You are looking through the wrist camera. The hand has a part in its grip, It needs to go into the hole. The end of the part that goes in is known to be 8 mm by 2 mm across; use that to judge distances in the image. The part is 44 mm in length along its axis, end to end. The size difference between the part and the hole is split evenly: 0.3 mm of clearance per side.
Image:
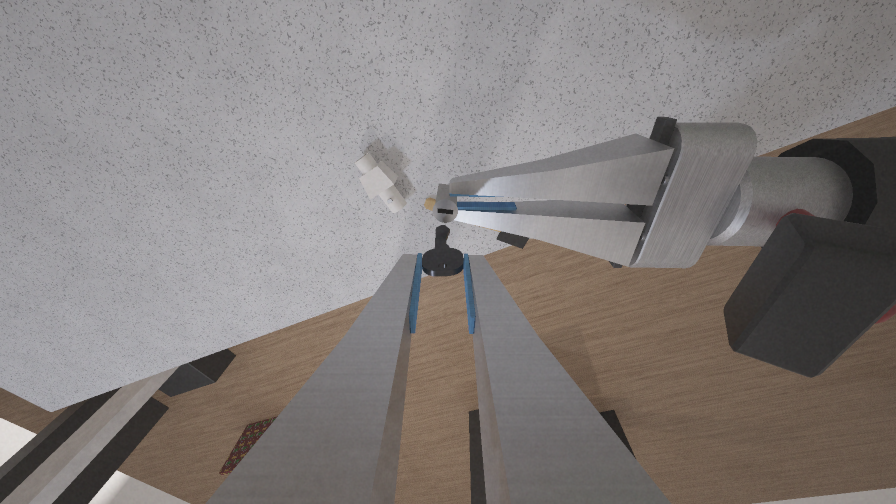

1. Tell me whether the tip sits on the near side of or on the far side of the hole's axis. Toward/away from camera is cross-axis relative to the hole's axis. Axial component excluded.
Far side

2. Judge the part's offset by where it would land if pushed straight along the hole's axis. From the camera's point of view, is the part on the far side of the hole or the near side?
The far side

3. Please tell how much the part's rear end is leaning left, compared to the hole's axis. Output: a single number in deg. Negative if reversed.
-2

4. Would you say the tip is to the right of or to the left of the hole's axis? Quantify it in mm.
0.4 mm left
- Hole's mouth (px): (445, 211)
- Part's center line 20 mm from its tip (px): (443, 244)
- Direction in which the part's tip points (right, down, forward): [-0.01, -0.53, 0.85]
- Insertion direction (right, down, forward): [0.03, -0.53, 0.85]
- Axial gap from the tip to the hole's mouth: 1.4 mm
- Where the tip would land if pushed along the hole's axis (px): (443, 225)
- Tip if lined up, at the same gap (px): (445, 212)
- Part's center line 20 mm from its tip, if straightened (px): (441, 244)
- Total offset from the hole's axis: 8.6 mm
